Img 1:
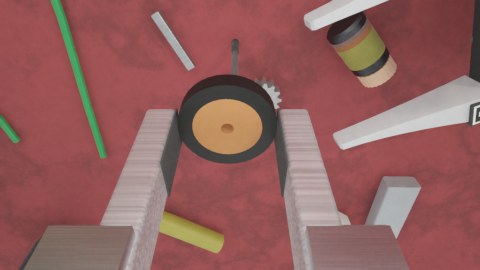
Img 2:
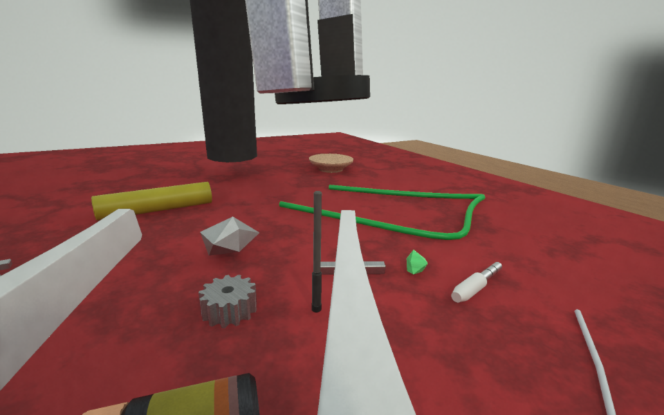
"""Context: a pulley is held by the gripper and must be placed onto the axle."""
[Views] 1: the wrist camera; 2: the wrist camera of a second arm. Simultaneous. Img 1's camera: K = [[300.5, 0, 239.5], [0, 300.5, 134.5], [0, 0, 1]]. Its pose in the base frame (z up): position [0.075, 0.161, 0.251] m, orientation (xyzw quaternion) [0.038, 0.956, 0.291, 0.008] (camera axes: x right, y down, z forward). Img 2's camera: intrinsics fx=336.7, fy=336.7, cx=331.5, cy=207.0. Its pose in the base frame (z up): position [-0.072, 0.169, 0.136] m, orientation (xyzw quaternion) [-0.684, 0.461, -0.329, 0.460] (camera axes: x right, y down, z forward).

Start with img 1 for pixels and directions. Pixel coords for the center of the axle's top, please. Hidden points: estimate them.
(234, 79)
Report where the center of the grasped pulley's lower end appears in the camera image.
(228, 115)
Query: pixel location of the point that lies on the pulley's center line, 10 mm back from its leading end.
(227, 128)
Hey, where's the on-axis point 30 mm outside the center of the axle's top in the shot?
(234, 102)
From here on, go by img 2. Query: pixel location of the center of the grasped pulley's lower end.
(323, 101)
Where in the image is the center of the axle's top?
(317, 191)
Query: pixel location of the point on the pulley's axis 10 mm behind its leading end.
(321, 79)
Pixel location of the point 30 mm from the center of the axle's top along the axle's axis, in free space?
(318, 134)
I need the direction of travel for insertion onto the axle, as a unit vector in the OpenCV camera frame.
[-0.03, 0.93, 0.36]
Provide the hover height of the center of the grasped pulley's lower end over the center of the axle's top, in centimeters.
4.55 cm
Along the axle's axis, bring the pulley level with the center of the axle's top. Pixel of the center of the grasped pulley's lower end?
(321, 190)
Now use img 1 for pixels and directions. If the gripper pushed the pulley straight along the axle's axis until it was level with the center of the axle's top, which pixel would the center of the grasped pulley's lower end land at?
(230, 78)
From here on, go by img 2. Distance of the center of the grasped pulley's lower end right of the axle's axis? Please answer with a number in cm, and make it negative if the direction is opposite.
0.20
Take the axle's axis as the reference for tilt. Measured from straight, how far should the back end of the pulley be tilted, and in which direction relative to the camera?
3°, toward the camera
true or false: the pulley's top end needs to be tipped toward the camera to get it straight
true
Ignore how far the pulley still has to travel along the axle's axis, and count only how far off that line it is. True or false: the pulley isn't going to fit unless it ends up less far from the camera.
True
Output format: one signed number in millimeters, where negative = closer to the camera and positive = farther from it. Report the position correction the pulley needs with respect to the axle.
-2.0
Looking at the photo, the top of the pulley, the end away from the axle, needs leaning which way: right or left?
right
